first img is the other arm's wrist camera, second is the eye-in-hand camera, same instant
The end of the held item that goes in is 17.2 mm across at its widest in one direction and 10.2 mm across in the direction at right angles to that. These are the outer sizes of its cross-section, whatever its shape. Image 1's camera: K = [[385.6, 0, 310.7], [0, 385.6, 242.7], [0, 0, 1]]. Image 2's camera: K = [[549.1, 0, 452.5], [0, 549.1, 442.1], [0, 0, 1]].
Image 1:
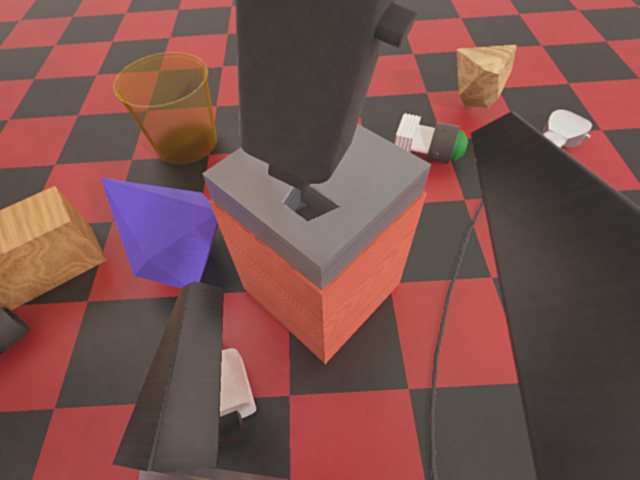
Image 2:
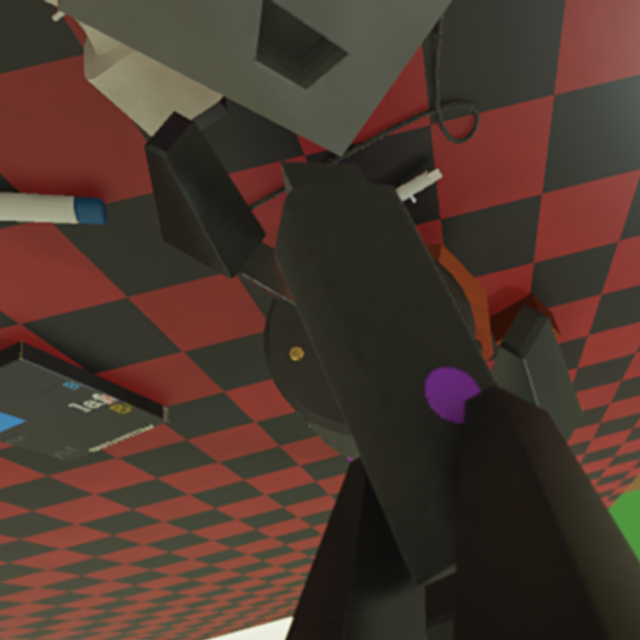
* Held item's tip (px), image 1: (293, 171)
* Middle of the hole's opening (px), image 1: (307, 201)
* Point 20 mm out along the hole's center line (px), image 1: (303, 158)
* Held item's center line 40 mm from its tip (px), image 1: (313, 36)
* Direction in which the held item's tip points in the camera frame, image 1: [-0.13, 0.49, 0.86]
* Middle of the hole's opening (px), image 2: (295, 53)
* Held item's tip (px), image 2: (315, 181)
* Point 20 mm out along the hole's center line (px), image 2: (310, 118)
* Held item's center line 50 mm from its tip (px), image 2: (407, 377)
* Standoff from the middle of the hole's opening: 25.2 mm
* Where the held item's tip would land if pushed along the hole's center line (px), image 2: (297, 101)
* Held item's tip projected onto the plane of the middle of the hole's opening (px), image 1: (299, 225)

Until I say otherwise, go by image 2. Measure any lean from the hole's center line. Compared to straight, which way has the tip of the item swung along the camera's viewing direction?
Toward the camera

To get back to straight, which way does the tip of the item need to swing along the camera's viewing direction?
Away from the camera

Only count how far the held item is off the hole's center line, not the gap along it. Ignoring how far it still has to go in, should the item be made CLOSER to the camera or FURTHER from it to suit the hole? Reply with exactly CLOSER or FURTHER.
CLOSER

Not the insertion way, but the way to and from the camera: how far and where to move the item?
10.7 mm closer to the camera

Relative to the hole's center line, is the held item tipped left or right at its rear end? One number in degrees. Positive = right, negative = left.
10

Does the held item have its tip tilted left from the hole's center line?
Yes

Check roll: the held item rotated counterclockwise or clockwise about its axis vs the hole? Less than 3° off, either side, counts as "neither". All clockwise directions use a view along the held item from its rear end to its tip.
Counterclockwise

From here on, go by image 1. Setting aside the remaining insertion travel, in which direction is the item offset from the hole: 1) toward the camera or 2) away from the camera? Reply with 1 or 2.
1

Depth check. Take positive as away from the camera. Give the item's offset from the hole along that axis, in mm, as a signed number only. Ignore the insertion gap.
-10.3
